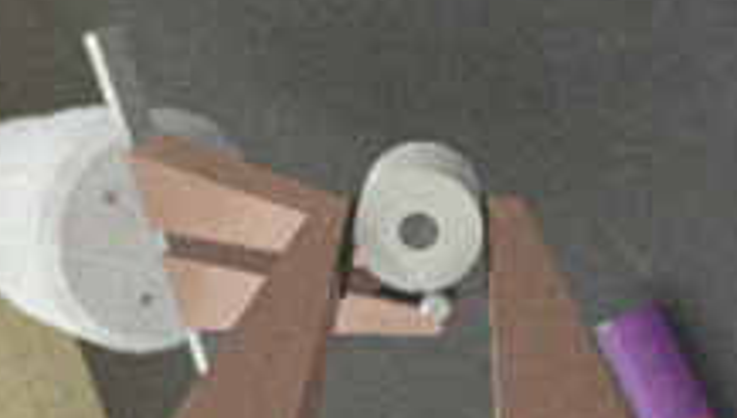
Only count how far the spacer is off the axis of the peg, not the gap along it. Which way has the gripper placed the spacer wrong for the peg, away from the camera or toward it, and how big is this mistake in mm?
Toward the camera, 25.3 mm.
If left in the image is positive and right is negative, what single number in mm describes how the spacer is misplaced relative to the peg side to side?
+4.9 mm
